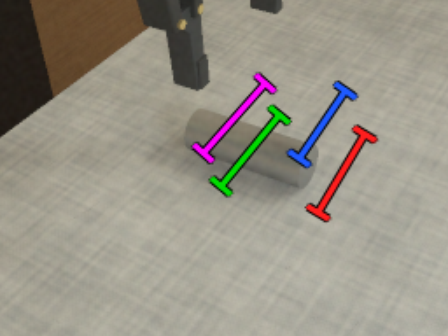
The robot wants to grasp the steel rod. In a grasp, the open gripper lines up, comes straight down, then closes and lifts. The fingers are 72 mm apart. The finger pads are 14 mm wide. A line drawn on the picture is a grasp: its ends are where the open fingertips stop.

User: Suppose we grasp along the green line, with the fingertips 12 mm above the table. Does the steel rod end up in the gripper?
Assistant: Yes.
